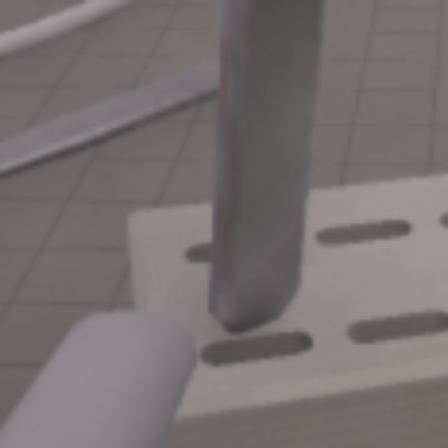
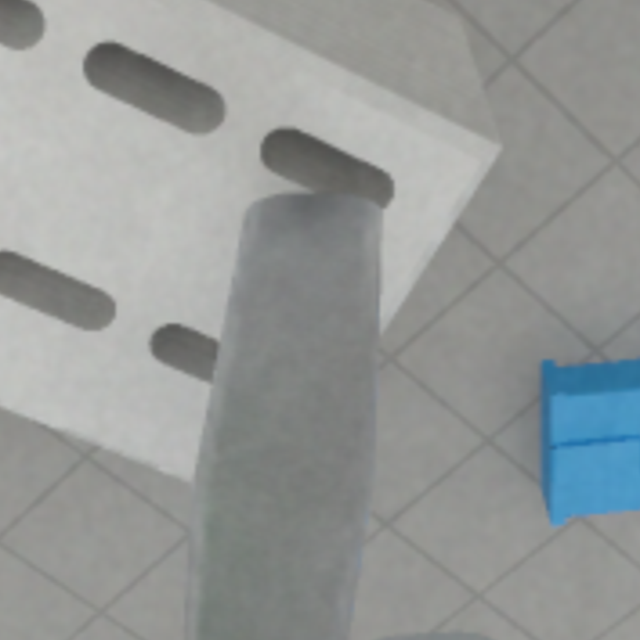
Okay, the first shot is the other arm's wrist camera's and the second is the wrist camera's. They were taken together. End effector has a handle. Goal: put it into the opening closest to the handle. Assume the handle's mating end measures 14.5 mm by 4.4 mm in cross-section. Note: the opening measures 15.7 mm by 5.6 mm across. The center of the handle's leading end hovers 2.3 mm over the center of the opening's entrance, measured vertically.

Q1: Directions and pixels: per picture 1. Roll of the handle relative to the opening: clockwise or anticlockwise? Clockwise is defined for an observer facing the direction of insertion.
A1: Anticlockwise
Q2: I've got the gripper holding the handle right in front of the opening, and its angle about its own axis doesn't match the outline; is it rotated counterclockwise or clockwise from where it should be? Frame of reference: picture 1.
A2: It's rotated 30° counterclockwise from where it should be.
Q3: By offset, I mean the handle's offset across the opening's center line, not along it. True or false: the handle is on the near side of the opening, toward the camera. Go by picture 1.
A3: False
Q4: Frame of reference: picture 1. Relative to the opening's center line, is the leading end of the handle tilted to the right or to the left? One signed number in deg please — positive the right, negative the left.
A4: -7
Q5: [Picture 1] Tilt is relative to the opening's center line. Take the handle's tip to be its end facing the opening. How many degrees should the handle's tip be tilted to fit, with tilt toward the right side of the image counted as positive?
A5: 7°
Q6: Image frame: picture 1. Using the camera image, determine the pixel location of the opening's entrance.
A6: (256, 348)
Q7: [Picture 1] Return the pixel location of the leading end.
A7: (253, 322)
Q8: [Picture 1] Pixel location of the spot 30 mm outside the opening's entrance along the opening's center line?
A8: (239, 156)
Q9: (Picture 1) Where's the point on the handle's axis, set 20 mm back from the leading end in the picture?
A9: (262, 197)
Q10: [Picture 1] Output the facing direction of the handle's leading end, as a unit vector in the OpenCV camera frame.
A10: [-0.14, 0.86, 0.48]
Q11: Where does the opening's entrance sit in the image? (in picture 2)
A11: (327, 171)
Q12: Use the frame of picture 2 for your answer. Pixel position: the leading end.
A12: (315, 203)
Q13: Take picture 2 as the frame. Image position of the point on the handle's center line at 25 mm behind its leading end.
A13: (303, 305)
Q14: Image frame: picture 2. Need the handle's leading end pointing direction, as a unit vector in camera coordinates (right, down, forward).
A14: [0.06, -0.54, 0.84]
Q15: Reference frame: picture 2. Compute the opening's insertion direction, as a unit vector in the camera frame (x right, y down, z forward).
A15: [-0.05, -0.60, 0.80]
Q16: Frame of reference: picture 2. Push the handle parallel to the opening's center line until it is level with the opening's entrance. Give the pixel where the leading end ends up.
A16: (313, 193)
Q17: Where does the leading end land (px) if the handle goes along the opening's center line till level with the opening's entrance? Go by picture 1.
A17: (254, 335)
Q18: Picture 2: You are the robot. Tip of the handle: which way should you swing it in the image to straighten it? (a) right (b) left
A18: b
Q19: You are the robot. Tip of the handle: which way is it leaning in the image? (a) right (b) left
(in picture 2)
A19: a
